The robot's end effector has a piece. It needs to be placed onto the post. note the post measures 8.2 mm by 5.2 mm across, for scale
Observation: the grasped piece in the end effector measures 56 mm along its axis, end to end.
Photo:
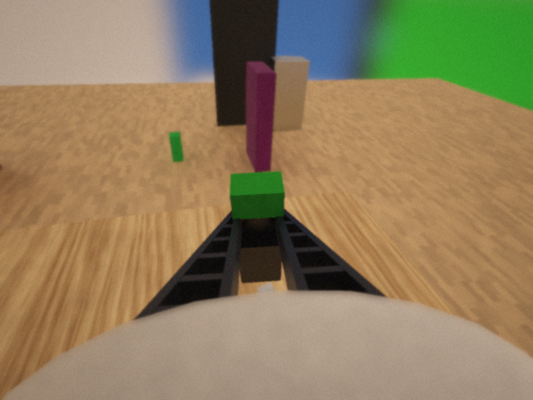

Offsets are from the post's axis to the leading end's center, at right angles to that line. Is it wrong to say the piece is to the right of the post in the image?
Yes
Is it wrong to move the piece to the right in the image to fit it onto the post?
No
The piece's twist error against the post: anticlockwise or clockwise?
The twist error is clockwise.
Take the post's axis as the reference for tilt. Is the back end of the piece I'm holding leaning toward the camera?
Yes.
